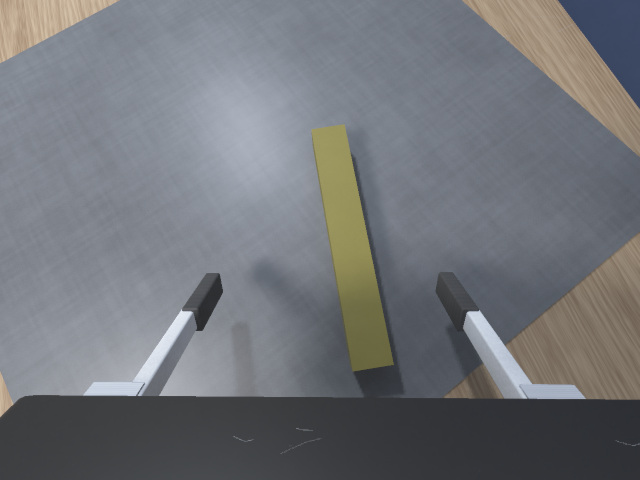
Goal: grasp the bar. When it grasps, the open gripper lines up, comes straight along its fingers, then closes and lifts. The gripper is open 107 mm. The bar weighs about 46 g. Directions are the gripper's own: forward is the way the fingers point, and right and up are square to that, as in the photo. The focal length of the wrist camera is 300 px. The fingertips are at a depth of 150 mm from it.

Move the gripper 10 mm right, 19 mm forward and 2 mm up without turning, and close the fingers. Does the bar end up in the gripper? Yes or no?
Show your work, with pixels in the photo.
Open fingertips: (251, 260) and (444, 259)
Their height above the table: 11 mm
Way in: clear.
The fingers overlap it by 14 mm from their tips.
Width at the pads: 21 mm
Once gripped, the pads press on it head-on.
Weight: about 46 g
Center of mass: (347, 239)
The pads can hold that.
Answer: Yes

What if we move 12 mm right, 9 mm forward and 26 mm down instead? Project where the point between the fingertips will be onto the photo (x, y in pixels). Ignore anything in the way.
(350, 312)
